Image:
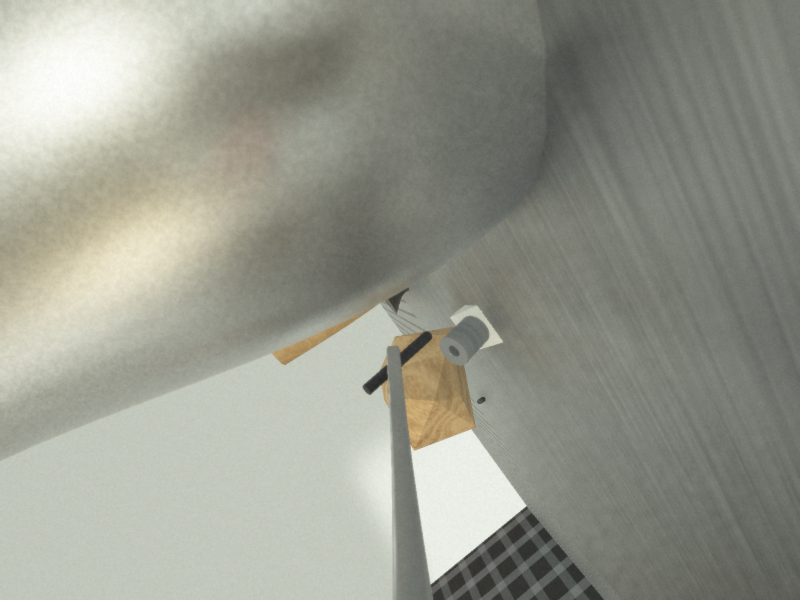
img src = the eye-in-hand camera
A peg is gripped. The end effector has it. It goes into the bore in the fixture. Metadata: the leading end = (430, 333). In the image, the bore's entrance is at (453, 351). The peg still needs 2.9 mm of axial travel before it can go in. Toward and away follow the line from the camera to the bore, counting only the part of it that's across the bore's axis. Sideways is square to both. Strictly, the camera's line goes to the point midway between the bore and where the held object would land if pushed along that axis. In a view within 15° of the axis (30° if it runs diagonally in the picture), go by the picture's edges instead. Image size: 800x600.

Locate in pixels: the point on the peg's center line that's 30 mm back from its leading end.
(374, 383)

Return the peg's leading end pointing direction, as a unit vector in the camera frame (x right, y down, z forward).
[0.68, -0.53, 0.51]

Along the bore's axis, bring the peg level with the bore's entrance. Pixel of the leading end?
(434, 329)

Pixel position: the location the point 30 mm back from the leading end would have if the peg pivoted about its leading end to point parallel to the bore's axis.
(376, 382)

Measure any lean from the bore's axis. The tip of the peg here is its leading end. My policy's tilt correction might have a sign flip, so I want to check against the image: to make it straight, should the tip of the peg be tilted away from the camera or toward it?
The tip should be tilted away from the camera.

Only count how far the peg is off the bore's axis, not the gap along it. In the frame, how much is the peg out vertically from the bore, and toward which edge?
11.0 mm, toward the top edge

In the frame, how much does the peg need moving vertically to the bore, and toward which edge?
11.0 mm, toward the bottom edge
